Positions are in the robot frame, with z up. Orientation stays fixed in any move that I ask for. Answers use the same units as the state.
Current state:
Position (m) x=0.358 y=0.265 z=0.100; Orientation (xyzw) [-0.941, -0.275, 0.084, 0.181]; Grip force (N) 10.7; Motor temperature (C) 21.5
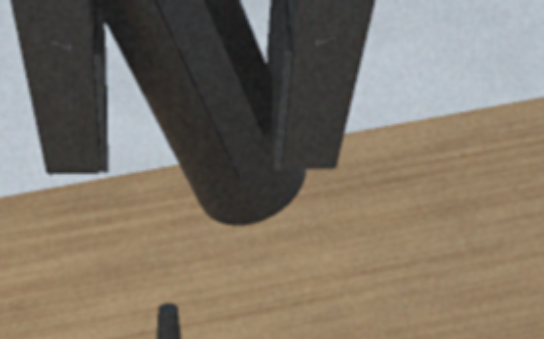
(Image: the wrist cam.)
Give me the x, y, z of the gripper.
x=0.358 y=0.265 z=0.100

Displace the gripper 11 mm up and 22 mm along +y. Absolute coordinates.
x=0.358 y=0.287 z=0.111

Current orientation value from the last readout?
[-0.941, -0.275, 0.084, 0.181]
